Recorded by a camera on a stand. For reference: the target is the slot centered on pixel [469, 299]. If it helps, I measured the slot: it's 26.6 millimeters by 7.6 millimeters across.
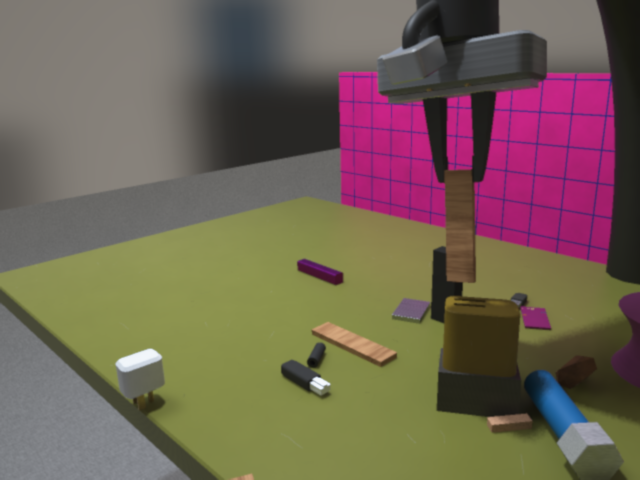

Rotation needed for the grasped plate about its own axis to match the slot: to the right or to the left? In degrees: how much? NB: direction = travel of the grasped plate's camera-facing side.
right, 23.0°

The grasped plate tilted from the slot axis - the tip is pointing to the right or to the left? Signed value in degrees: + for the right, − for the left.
+3.9

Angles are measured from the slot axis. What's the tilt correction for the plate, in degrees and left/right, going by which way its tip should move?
3.9° left

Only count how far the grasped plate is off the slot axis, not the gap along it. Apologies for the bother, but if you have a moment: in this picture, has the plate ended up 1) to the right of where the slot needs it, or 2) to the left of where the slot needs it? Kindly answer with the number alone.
2

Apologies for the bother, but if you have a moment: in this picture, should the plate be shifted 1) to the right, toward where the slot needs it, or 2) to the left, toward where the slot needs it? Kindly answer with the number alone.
1

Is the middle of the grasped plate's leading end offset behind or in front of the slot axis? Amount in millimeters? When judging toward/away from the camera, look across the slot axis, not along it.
Can't tell exactly from this view: probably between 6 mm in front and 7 mm behind. A closer look or another angle would help.
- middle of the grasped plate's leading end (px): [461, 281]
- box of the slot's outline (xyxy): [454, 297, 485, 302]
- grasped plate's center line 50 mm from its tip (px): [460, 226]
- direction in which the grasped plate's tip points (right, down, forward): [0.05, 0.99, 0.13]
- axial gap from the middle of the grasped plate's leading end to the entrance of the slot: 16 mm
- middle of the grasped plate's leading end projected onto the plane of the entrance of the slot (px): [460, 298]
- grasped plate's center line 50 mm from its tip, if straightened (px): [464, 226]
